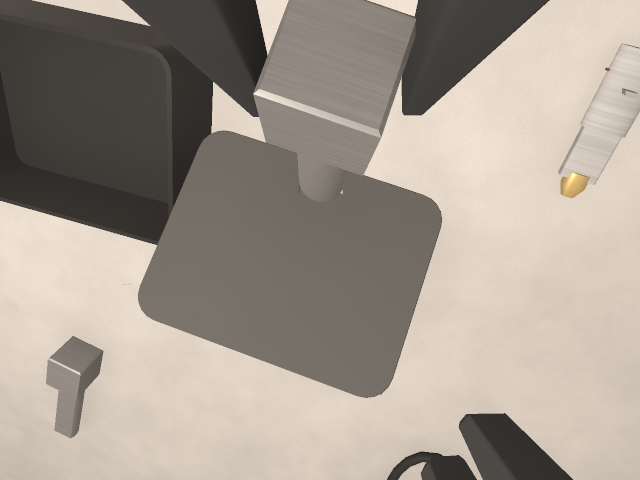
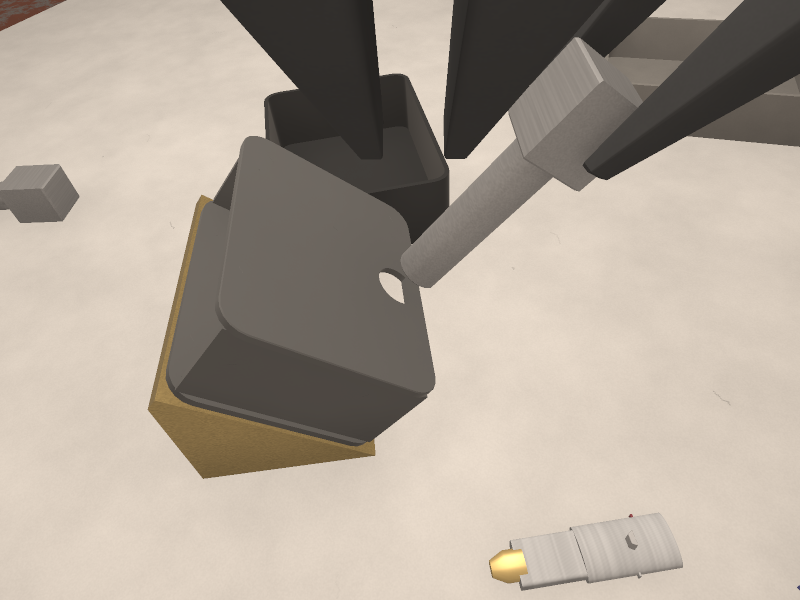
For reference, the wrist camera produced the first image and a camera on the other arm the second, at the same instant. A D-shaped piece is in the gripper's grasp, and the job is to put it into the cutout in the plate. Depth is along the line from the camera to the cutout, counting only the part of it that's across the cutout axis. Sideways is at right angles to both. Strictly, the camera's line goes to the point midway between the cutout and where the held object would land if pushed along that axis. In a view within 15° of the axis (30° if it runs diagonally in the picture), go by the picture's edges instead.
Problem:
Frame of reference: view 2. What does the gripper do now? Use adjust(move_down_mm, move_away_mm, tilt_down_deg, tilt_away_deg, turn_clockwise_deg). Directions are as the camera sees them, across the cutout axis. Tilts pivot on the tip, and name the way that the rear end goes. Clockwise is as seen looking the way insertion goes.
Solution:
adjust(-1.7, -0.8, -1, 6, 1)
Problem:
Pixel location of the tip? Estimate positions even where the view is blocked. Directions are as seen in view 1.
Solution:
(321, 180)
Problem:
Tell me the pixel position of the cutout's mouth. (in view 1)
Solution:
(320, 192)
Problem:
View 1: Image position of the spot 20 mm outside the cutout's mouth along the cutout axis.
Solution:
(318, 177)
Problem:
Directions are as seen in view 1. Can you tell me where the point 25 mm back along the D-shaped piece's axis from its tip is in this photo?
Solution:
(324, 163)
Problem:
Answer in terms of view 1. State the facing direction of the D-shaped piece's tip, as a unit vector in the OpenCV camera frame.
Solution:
[-0.04, 0.12, 0.99]
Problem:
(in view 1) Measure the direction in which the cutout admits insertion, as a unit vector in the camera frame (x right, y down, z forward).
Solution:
[0.03, 0.19, 0.98]
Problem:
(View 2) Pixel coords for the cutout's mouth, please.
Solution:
(397, 285)
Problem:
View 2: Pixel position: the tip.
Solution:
(417, 271)
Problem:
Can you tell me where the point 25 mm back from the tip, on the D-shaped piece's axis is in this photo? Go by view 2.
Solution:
(454, 235)
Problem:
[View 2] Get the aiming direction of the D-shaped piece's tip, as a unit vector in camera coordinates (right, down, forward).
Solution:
[-0.57, 0.54, 0.62]
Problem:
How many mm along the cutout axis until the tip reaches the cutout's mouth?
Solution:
11.8 mm
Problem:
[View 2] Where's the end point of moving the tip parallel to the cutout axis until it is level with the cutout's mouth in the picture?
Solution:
(400, 287)
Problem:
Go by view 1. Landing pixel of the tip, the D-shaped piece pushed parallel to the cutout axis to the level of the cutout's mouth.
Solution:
(322, 188)
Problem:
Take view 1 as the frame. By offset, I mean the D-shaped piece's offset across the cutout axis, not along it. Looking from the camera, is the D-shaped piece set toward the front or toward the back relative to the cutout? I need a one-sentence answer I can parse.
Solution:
It is set toward the back.
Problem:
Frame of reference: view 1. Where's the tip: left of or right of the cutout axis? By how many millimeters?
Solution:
right, 1.1 mm
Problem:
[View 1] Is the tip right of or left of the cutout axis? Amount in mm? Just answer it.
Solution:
right, 1.1 mm
